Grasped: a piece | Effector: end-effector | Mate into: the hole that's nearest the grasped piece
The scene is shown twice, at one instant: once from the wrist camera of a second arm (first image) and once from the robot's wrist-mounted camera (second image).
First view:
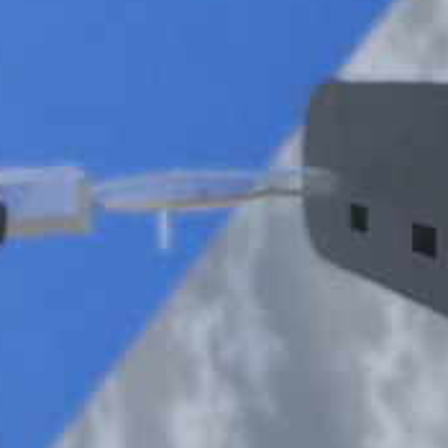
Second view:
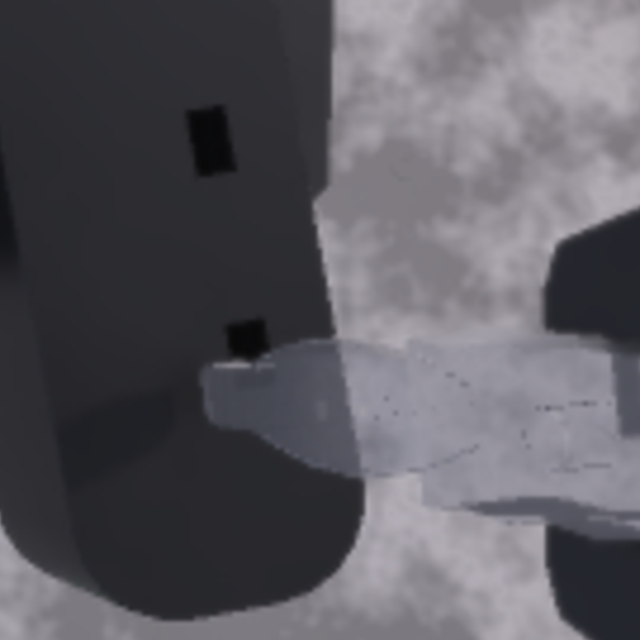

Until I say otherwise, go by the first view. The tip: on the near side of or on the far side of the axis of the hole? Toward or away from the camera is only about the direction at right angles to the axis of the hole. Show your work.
The first view: tip at (334, 180), hole at (358, 218)
The second view: tip at (213, 392), hole at (250, 354)
Let g be the gap along the axis, d the offset away from the first view's camera, and s the offset downward in the first view
s ≈ -3.9 mm
In the first view it looks 2.2 mm out along the axis: 0.93 g + 0.36 d + 0.01 s = 2.2
In the second view it looks 2.8 mm across the axis (down is positive): 0.92 d - 0.39 s = 2.8
Solving: g = 1.9 mm, d = 1.4 mm
Final answer: Far side
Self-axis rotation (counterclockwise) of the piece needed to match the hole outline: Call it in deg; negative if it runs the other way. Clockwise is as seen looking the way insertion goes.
+4
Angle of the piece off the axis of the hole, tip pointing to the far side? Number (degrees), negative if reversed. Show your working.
If it were straight, the piece would be seen about 70° from end-on
It's seen about 70° from end-on
Its back end leans 70 - 70 = 0°
Final answer: 0
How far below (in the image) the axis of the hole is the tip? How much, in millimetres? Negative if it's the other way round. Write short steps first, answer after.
Tip at (334, 180), hole at (358, 218)
Gap along the axis ≈ 1.8 mm
Pushed straight in, it lands at (352, 180)
Its miss has a component of 37.6 px toward the top of the picture
Scale that way ≈ 9.72 px/mm
Offset = 37.6 / 9.72 = 3.9 mm
Final answer: -3.9
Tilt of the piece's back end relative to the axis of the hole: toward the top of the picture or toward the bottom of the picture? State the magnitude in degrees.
Down, 5°
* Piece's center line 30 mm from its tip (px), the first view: (45, 199)
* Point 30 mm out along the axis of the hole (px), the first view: (63, 211)
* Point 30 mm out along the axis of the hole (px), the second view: (505, 383)
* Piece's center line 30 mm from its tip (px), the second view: (511, 423)
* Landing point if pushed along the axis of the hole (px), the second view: (201, 390)
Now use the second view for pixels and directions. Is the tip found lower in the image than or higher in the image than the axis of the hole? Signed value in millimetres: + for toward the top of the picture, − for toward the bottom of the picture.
-2.9
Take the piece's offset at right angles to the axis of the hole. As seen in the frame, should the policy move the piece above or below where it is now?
Above
